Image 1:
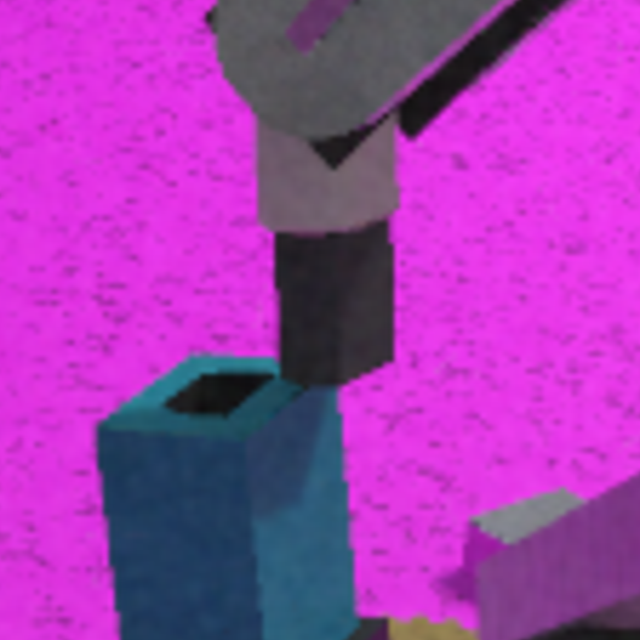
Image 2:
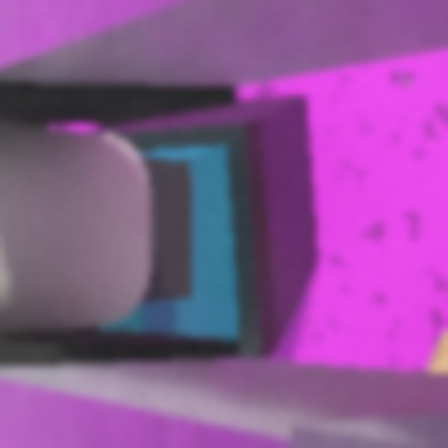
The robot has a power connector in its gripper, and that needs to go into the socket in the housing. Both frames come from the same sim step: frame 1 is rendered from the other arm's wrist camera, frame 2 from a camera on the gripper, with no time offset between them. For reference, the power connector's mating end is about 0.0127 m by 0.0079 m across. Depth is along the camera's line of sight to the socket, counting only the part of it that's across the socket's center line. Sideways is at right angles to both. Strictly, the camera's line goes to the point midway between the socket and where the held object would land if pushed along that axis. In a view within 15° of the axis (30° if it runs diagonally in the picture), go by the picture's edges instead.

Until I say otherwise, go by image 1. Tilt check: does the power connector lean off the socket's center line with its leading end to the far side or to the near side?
near side
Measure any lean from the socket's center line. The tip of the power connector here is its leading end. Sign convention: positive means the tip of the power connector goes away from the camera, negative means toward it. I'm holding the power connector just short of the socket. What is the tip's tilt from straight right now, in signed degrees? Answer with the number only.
-6.6
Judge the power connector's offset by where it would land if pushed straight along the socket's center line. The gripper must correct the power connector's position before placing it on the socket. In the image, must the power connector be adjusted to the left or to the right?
To the left
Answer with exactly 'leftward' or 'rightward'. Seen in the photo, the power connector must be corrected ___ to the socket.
leftward
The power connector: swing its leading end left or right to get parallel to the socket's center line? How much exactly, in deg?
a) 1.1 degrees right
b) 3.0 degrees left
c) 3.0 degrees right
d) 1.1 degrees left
c
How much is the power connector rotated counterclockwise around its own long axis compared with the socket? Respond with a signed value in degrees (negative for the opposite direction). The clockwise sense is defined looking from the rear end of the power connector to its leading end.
-1.5
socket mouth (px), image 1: x=216, y=392
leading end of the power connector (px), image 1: x=333, y=372
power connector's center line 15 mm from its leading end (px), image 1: x=329, y=229
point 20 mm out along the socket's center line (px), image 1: x=197, y=207
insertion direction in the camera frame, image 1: [0.13, 0.90, 0.41]
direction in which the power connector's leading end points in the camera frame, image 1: [0.07, 0.95, 0.31]
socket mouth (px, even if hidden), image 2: x=56, y=289
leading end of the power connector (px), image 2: x=153, y=230
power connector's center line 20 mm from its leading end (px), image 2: x=71, y=229
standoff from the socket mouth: 1 mm
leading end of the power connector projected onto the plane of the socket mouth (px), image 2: x=156, y=229
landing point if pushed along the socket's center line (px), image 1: x=334, y=381
